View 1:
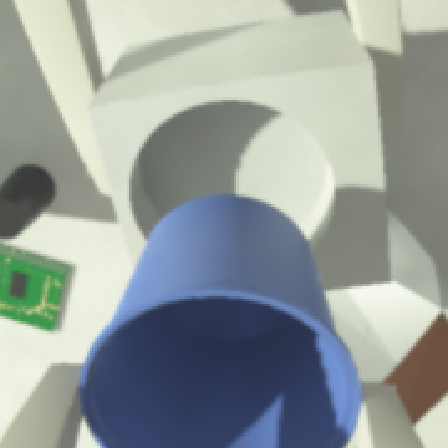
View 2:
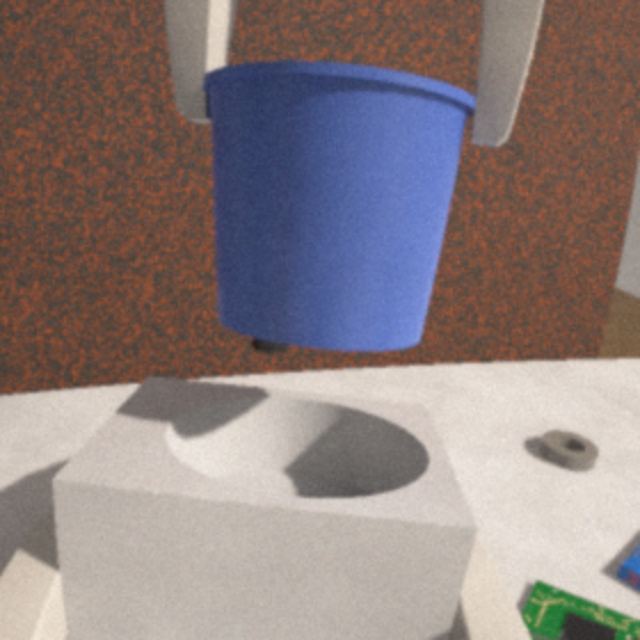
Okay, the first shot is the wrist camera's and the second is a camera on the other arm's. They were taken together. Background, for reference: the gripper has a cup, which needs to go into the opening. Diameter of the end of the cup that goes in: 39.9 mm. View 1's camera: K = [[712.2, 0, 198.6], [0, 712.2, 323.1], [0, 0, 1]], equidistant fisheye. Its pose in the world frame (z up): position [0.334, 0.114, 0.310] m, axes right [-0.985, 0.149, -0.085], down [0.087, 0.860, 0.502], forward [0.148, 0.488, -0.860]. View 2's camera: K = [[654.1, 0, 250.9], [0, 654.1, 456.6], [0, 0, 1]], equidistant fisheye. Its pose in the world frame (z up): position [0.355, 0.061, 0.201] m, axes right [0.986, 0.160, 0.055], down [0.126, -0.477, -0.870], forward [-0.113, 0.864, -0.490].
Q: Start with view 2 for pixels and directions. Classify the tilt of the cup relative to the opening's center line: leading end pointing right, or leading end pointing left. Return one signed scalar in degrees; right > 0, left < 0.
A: 0.2

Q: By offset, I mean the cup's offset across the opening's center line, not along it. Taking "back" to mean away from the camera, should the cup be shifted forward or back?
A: forward

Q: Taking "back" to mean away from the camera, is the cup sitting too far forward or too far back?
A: too far back
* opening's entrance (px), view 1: [231, 197]
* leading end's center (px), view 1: [227, 272]
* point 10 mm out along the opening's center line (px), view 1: [230, 215]
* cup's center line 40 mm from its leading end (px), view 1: [220, 385]
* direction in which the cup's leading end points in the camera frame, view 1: [0.06, -0.59, 0.81]
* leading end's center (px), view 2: [319, 324]
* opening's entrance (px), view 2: [298, 438]
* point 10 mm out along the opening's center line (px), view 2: [303, 389]
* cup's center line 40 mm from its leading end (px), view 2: [337, 121]
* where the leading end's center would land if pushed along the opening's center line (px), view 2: [308, 424]
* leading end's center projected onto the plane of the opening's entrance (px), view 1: [230, 227]
